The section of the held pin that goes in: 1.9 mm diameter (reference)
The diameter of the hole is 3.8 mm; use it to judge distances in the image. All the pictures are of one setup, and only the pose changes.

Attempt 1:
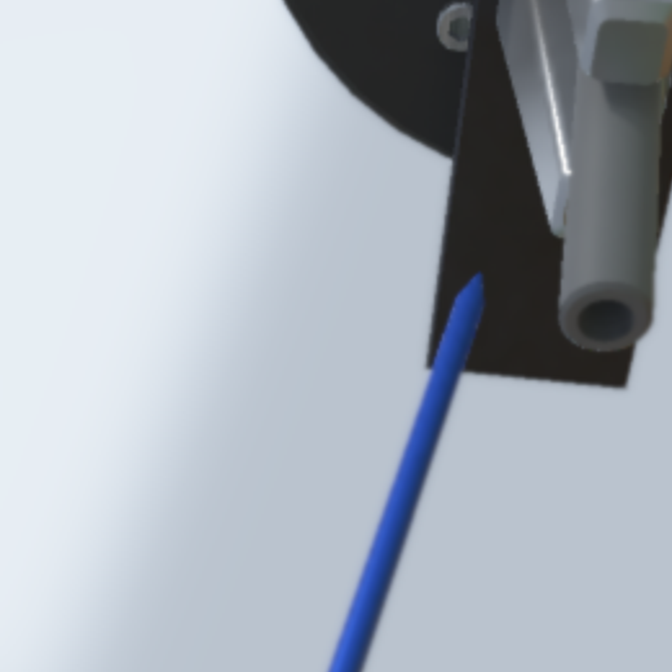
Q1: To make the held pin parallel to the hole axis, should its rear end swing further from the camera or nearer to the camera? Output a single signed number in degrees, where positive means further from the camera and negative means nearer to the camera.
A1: 1.9
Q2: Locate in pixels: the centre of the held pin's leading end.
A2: (479, 274)
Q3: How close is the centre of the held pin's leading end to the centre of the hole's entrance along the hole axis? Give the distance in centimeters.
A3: 0.0 cm

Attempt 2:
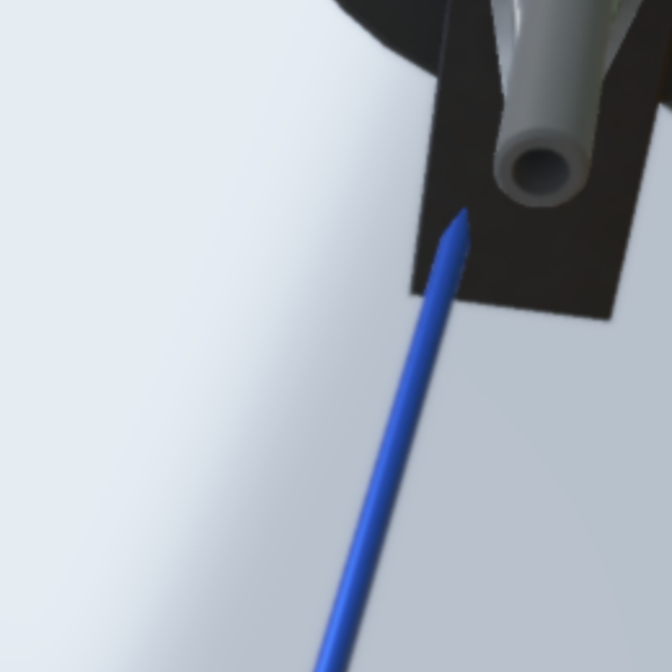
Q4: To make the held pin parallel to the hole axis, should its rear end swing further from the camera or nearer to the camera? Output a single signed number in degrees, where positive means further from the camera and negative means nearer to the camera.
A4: -5.7
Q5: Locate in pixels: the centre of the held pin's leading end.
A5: (464, 210)
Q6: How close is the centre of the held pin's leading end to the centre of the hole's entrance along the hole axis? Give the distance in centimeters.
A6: 0.6 cm

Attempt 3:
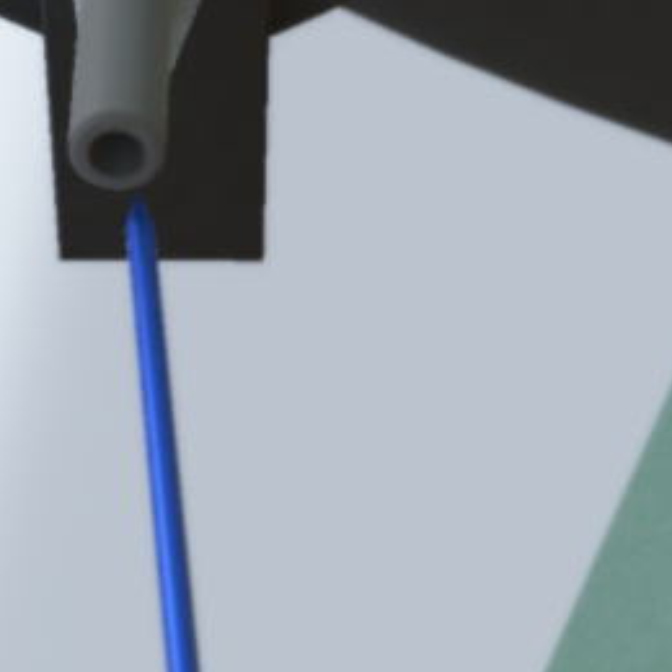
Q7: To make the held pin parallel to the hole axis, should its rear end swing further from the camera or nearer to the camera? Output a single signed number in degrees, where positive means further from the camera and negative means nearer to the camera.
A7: -2.4
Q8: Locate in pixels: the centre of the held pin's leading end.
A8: (137, 196)
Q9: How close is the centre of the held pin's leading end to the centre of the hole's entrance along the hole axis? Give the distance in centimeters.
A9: 0.0 cm

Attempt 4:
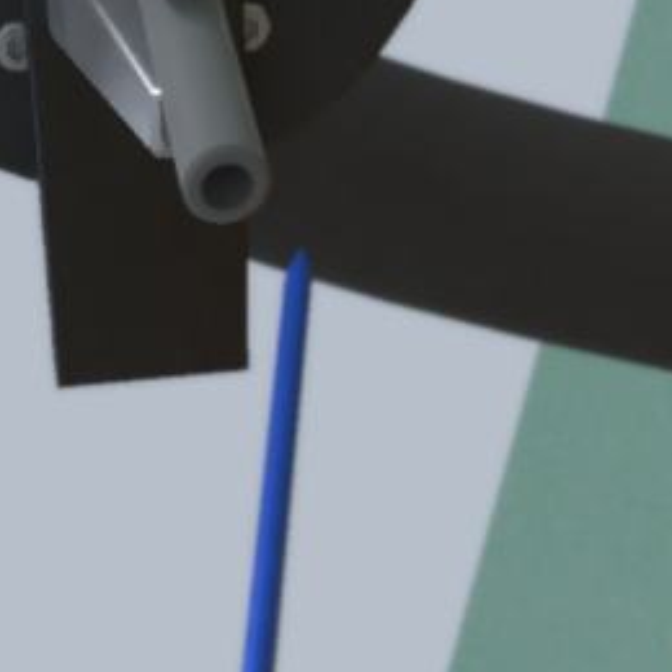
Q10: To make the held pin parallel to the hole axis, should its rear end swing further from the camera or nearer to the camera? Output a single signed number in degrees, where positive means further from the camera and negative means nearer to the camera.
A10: -2.3
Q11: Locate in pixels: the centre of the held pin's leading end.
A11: (301, 250)
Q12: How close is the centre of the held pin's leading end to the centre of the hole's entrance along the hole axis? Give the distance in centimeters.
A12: 0.8 cm

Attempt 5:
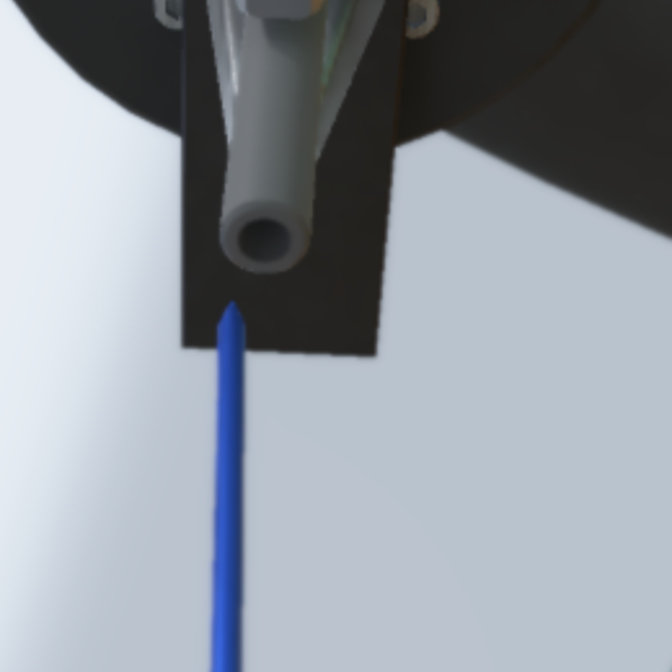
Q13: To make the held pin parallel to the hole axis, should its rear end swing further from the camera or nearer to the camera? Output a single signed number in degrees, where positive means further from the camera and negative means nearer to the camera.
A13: 4.2
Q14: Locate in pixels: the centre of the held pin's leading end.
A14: (232, 302)
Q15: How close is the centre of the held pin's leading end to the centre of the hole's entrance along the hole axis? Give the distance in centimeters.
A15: 0.3 cm

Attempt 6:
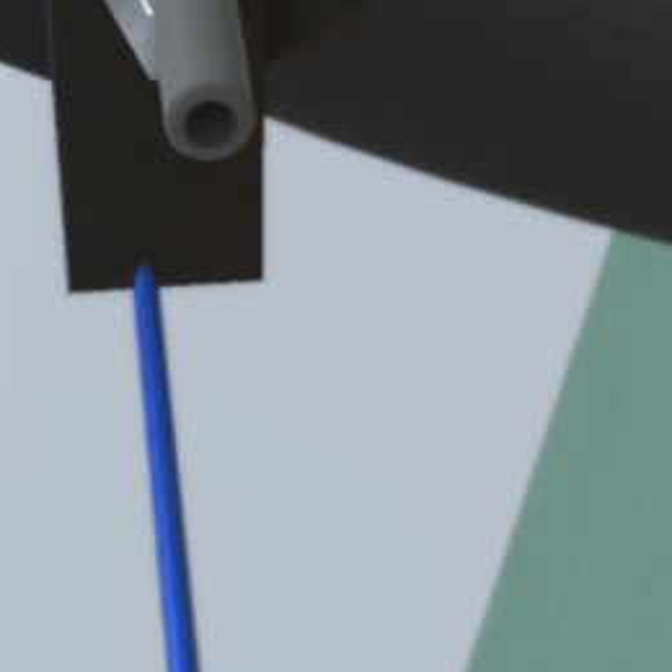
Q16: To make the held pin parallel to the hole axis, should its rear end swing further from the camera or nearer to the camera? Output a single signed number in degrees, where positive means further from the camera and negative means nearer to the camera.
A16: 0.0
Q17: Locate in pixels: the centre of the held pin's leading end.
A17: (143, 264)
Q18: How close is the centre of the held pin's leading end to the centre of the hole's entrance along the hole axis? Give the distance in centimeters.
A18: 0.8 cm

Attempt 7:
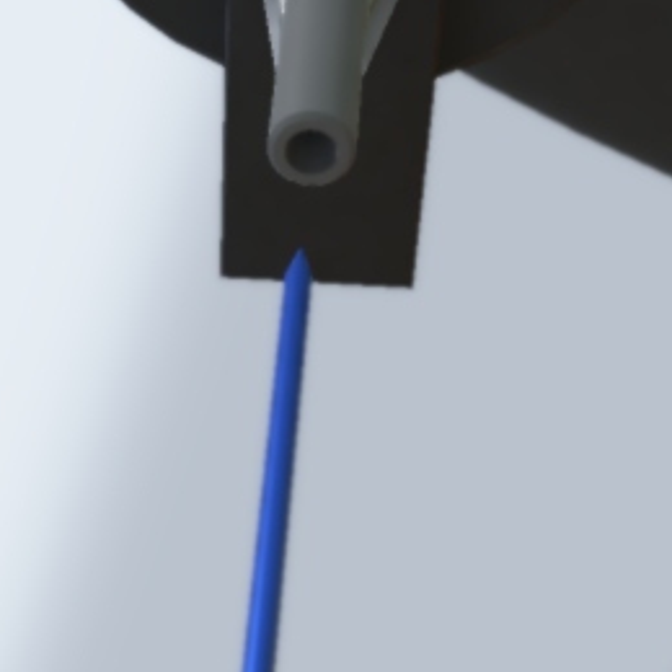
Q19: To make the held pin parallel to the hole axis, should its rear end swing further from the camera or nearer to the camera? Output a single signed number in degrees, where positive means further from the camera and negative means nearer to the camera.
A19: 0.0
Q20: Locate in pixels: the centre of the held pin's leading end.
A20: (301, 250)
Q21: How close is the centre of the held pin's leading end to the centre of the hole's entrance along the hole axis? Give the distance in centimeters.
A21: 1.0 cm

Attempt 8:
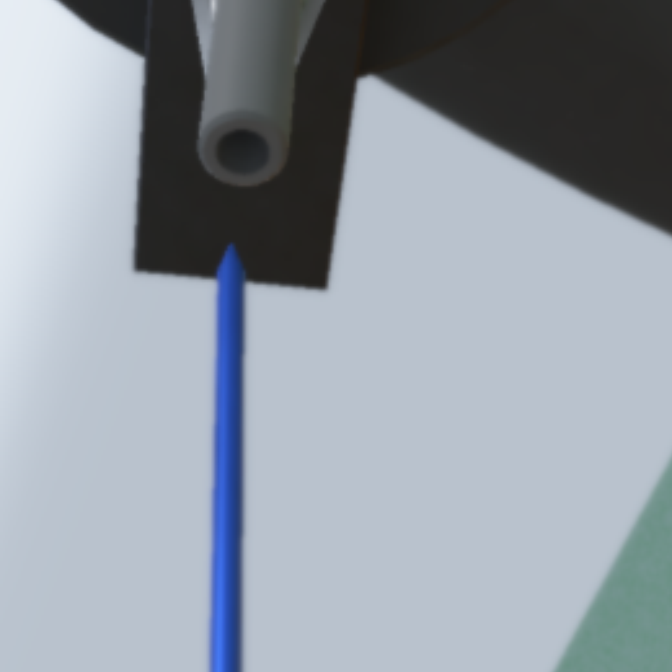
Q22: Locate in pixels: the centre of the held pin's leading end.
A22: (231, 245)
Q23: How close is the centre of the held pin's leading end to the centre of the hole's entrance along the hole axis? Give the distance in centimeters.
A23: 0.8 cm
